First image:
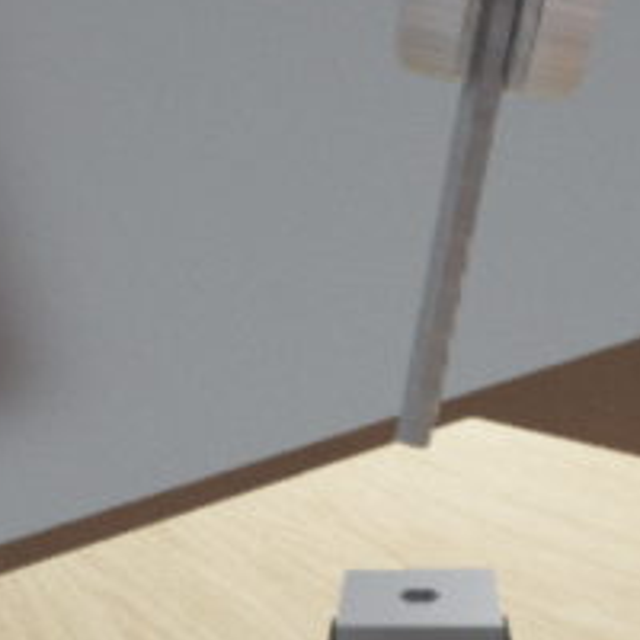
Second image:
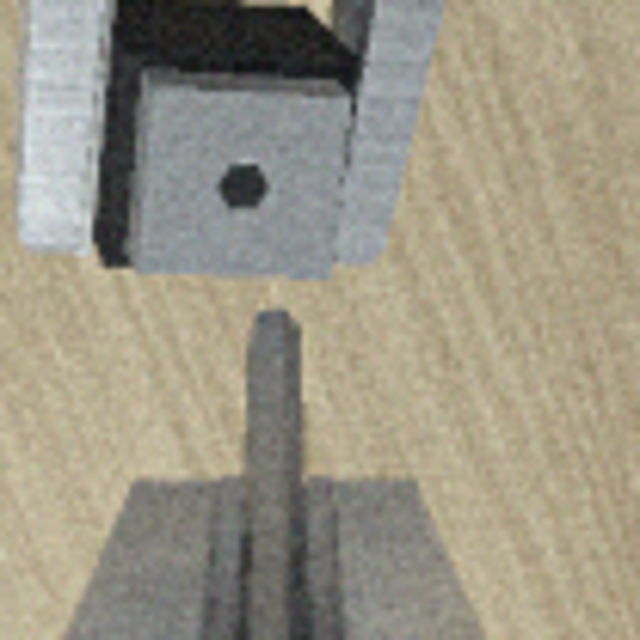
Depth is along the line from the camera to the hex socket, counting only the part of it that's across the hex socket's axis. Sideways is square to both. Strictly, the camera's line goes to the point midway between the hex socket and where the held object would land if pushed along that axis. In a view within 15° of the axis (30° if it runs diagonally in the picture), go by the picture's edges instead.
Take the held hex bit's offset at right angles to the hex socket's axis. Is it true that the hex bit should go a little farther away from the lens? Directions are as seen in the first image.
No
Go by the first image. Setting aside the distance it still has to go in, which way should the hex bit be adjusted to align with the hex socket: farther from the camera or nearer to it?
Nearer
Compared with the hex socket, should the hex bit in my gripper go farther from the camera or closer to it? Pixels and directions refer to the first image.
It should go closer to the camera.
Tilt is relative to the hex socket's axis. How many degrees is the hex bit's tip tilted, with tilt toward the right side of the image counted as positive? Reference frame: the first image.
-11°
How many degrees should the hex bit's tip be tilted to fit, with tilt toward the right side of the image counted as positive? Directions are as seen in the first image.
11°
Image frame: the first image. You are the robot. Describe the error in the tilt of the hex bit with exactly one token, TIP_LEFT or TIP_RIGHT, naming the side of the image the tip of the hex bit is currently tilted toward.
TIP_LEFT
